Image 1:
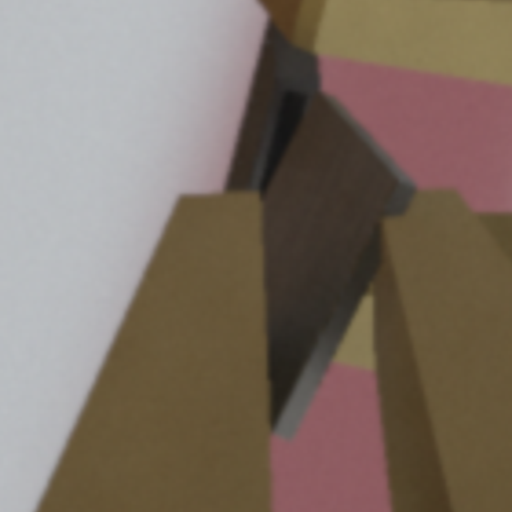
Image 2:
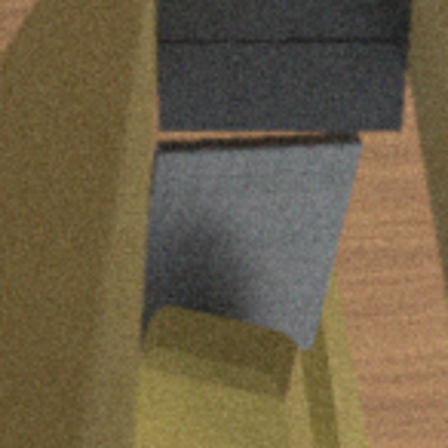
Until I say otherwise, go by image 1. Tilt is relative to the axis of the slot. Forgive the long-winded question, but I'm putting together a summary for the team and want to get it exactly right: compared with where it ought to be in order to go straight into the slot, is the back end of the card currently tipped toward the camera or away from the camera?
Toward
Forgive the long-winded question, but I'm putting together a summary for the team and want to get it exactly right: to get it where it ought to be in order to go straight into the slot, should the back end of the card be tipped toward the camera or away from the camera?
Away
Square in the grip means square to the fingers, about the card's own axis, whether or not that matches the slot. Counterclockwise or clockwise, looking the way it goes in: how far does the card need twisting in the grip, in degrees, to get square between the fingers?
counterclockwise, 28 degrees
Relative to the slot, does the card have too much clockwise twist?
Yes.
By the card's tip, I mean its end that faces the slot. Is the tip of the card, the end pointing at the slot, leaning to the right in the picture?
No
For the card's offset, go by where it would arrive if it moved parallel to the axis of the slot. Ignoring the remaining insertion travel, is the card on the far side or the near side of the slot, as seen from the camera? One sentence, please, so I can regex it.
It is on the near side.
